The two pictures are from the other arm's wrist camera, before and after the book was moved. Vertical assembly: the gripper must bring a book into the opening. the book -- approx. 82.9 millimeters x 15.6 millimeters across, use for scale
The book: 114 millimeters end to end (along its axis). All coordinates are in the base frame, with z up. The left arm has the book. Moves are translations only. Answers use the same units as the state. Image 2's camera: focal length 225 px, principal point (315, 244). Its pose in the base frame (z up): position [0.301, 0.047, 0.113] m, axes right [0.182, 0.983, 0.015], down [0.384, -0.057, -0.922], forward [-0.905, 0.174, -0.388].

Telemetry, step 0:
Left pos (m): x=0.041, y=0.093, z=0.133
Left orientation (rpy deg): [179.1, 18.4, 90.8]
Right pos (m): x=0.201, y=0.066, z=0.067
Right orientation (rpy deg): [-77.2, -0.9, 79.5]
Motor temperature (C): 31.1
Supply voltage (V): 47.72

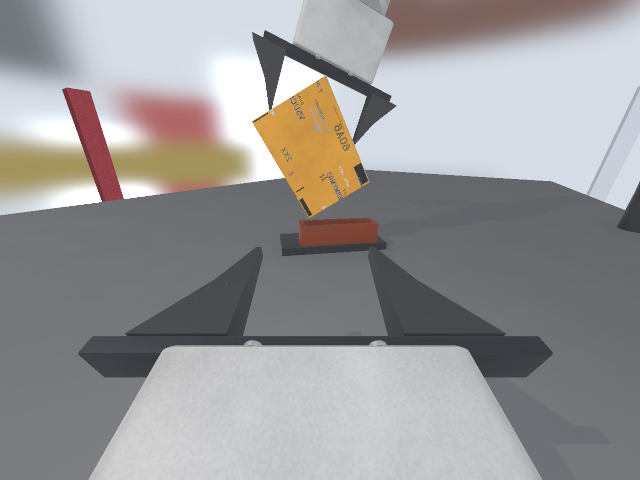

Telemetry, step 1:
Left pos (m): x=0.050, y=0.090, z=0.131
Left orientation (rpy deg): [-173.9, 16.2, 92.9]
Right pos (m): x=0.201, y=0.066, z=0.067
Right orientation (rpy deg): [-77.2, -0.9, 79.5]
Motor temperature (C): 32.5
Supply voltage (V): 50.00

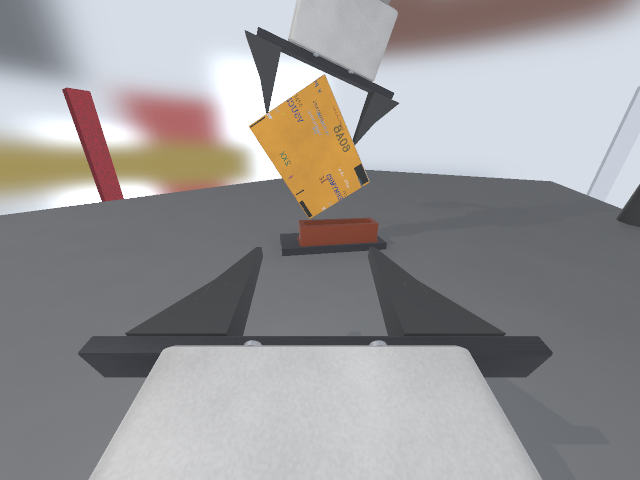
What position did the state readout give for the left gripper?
x=0.050, y=0.090, z=0.131
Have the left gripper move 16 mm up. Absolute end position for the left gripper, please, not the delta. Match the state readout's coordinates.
x=0.050, y=0.090, z=0.147
